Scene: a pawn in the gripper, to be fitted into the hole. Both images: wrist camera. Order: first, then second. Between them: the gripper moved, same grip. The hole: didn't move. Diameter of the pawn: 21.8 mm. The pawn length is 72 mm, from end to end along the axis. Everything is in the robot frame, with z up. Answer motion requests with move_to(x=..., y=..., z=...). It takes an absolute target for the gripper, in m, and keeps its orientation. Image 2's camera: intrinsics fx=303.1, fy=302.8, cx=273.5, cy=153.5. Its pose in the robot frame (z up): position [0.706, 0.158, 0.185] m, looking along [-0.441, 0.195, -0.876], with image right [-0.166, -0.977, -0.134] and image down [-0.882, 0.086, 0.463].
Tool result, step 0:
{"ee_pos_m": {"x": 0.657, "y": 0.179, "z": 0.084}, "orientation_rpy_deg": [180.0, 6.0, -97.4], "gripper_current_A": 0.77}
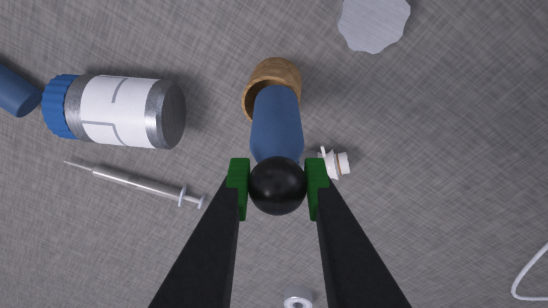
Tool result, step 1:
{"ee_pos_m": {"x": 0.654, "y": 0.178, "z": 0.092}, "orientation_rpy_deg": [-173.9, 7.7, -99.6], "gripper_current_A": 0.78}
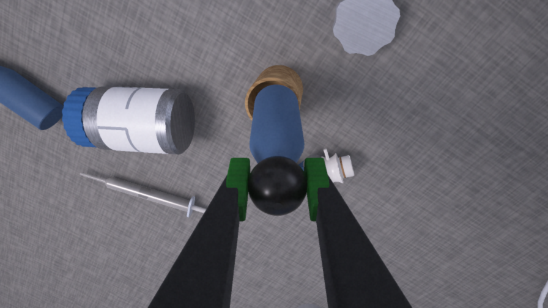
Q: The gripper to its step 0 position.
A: move_to(x=0.657, y=0.179, z=0.084)
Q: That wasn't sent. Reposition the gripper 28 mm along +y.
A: move_to(x=0.654, y=0.206, z=0.092)
